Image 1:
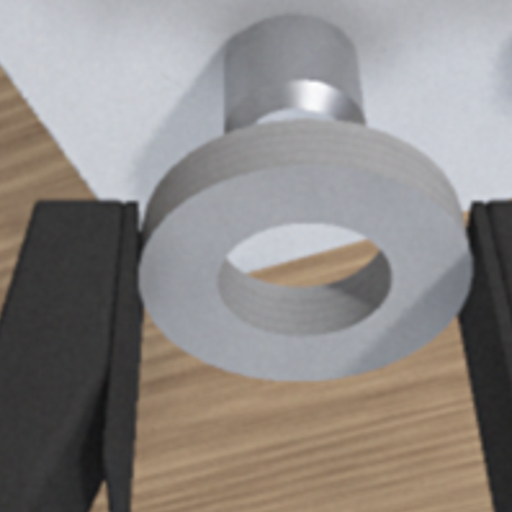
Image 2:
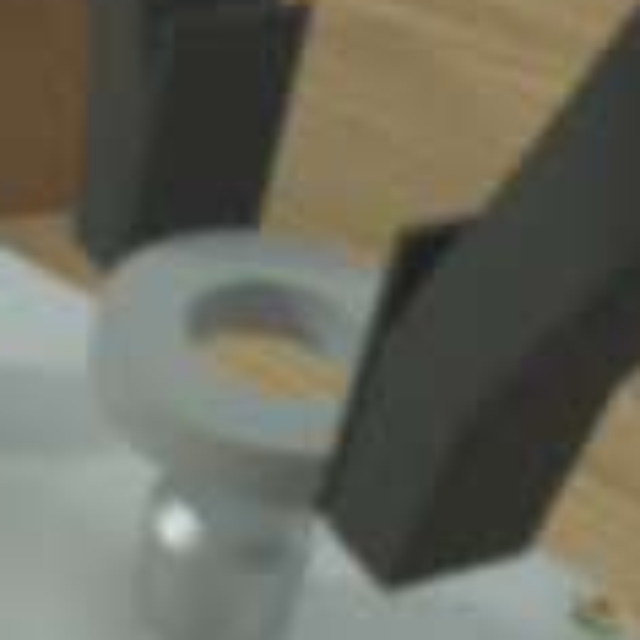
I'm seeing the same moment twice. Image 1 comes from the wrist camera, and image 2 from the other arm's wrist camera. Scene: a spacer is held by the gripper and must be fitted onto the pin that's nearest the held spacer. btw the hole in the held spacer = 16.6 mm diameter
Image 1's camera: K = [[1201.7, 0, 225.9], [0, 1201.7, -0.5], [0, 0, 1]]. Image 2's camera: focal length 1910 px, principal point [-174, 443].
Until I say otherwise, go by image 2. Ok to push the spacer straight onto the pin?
Yes. It's lined up and straight, so push it straight on.
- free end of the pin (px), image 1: [296, 148]
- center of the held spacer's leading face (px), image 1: [301, 232]
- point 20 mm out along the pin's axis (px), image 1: [305, 300]
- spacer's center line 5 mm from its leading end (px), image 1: [304, 273]
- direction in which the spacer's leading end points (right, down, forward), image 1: [0.00, -0.61, 0.79]
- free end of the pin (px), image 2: [237, 496]
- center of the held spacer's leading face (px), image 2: [265, 392]
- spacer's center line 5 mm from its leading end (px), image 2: [277, 346]
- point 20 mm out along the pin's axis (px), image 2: [286, 315]
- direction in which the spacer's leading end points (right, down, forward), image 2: [-0.07, 0.77, 0.63]
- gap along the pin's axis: 12 mm
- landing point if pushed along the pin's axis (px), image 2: [237, 496]
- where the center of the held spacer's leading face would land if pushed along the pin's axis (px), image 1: [296, 147]
